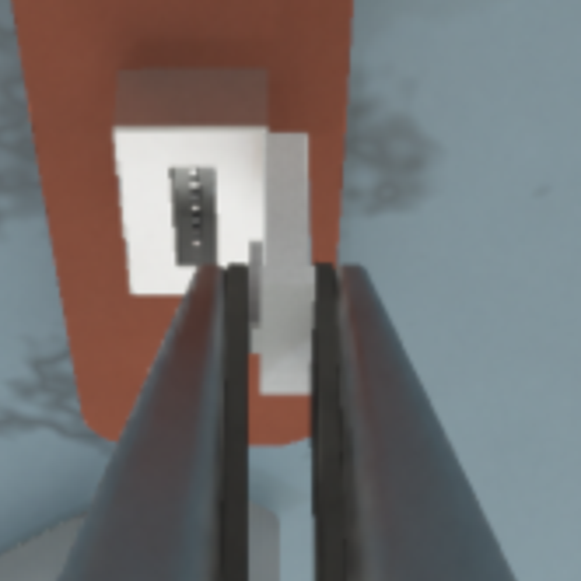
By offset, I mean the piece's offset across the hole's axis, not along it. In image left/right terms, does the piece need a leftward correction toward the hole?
Yes
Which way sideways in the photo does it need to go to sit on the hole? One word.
left
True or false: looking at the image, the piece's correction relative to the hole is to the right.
False
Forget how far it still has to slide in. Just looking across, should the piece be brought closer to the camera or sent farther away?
farther away
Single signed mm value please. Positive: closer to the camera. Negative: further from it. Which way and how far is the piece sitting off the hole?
7
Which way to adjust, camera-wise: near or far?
Far.
